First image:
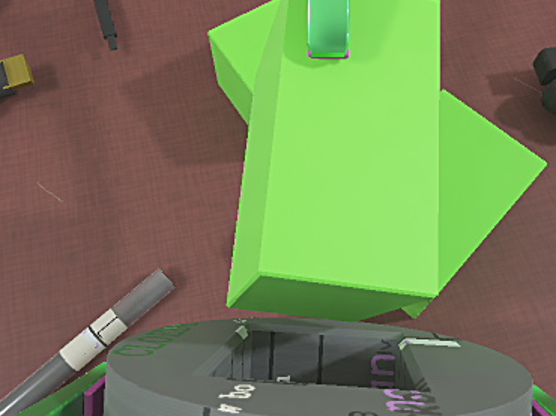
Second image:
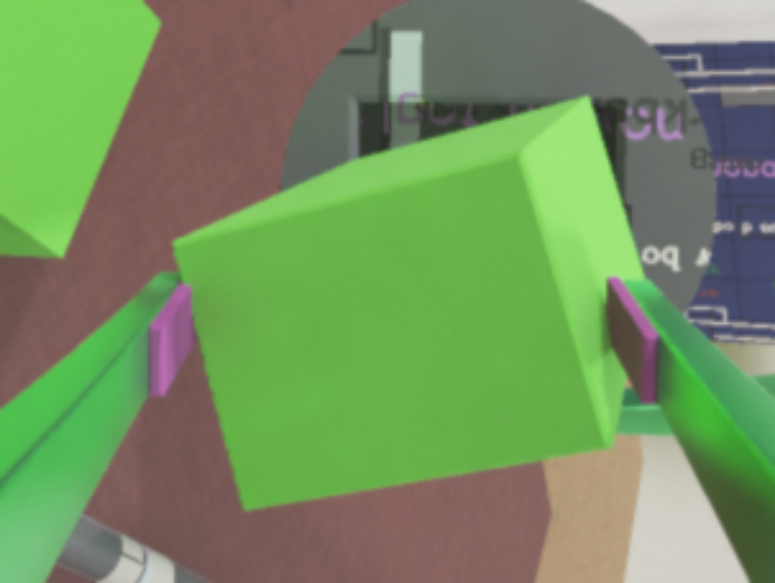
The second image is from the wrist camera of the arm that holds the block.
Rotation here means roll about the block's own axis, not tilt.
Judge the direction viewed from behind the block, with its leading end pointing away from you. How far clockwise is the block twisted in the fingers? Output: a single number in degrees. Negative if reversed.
-18.0
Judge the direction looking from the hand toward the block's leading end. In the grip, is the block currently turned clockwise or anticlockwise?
Anticlockwise
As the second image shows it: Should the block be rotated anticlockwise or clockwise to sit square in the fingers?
Clockwise
